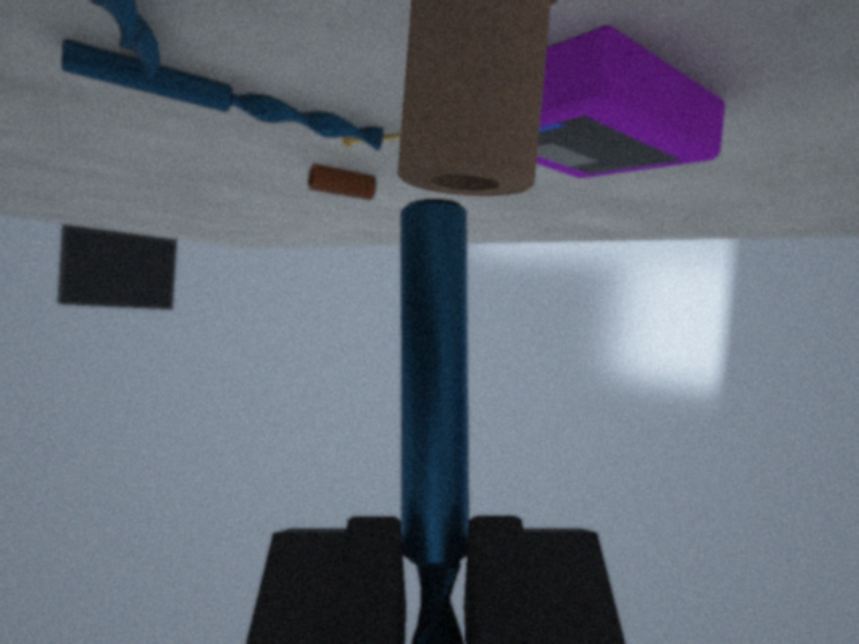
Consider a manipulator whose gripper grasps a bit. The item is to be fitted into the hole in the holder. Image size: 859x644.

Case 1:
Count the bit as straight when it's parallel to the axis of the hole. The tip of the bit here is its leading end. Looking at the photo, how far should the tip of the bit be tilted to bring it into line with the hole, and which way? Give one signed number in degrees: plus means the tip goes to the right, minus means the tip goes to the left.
5°

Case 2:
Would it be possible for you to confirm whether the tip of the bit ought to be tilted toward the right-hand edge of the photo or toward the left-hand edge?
It ought to be tilted toward the right-hand edge.

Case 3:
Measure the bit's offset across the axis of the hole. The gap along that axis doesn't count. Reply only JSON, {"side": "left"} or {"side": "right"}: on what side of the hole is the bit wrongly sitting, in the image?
{"side": "left"}

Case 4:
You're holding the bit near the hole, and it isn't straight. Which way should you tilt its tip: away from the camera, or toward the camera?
toward
